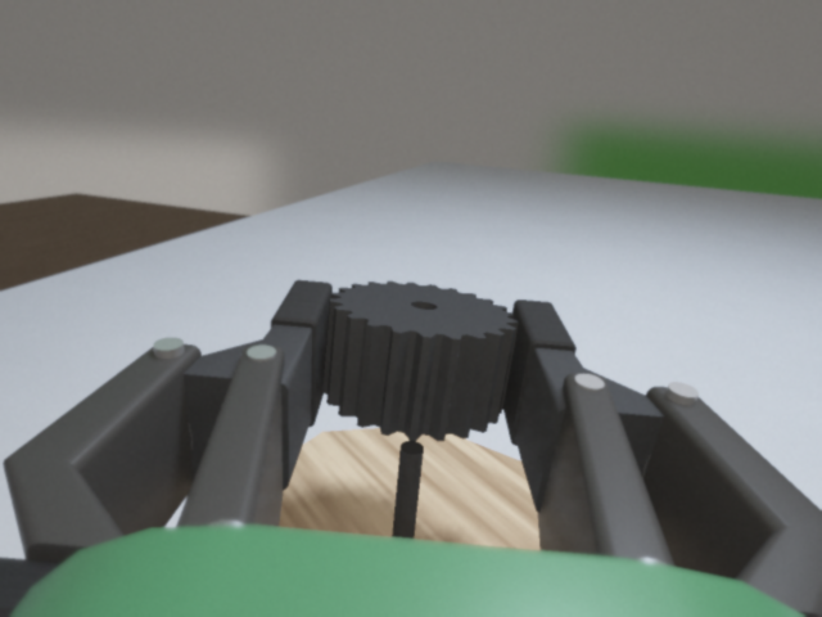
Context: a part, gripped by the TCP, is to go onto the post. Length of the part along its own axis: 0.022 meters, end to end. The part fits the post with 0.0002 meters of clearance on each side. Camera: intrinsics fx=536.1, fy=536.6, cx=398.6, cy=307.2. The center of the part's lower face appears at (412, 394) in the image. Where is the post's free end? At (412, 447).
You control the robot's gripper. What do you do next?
Swing the part's rear end 3.2 deg to the near side, pivoting on its bottom. Shift the part 1 mm right and 5 mm to the near side. Then guide it straight on.
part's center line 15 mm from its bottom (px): (420, 333)
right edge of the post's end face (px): (424, 448)
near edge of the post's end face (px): (411, 454)
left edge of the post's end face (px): (400, 446)
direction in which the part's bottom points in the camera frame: [-0.11, 0.95, 0.28]
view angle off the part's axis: 64.7 deg
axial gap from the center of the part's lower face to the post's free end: 11 mm
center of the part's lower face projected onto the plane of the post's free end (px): (408, 435)
